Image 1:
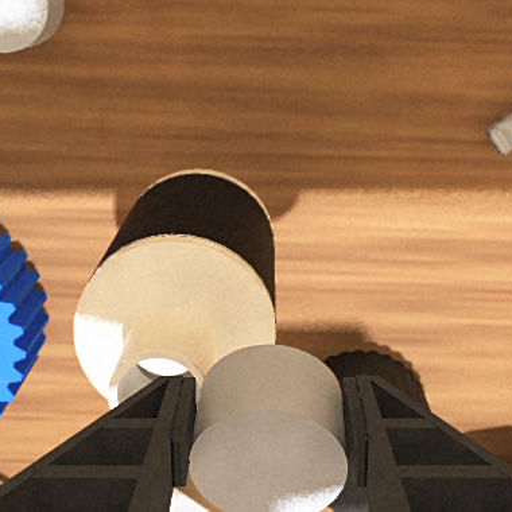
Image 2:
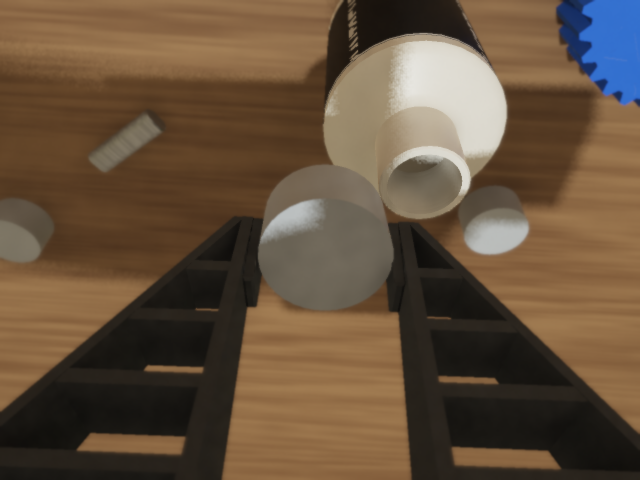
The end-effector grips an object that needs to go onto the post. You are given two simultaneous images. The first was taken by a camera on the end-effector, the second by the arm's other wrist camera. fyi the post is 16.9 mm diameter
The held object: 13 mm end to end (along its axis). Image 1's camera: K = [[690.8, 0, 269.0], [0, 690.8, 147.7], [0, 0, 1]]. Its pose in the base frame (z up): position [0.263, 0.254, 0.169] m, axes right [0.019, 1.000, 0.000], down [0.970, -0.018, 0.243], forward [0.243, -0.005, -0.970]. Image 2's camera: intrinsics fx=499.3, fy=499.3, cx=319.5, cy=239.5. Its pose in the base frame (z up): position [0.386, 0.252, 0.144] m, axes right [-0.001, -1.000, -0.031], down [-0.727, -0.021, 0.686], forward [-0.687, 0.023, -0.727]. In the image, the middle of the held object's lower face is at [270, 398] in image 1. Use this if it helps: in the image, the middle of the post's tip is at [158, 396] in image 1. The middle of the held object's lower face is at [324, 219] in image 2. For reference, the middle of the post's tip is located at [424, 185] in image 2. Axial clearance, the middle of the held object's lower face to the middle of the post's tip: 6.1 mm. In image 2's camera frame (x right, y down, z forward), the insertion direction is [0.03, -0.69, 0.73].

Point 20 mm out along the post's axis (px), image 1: [135, 483]
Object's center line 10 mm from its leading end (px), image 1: [268, 452]
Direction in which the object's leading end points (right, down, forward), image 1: [0.03, -0.42, 0.91]
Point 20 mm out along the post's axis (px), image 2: [439, 263]
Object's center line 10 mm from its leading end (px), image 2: [325, 249]
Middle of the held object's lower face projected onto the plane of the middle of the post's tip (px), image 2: [325, 198]
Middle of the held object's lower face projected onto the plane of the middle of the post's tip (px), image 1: [270, 376]
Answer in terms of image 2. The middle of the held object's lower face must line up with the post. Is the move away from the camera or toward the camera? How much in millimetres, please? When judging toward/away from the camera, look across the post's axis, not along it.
1 mm toward
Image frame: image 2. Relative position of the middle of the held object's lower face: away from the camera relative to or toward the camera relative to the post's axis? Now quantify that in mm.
1 mm away
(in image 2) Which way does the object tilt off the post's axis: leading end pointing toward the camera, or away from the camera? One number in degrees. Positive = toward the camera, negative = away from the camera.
-11
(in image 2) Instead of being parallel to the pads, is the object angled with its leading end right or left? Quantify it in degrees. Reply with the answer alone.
2° left
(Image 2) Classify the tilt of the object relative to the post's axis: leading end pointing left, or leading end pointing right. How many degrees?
4° left
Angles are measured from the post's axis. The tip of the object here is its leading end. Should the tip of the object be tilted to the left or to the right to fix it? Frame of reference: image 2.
The tip should be tilted to the right.
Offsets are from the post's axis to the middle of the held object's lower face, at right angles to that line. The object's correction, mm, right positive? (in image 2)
19 mm
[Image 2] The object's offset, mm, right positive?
-19 mm
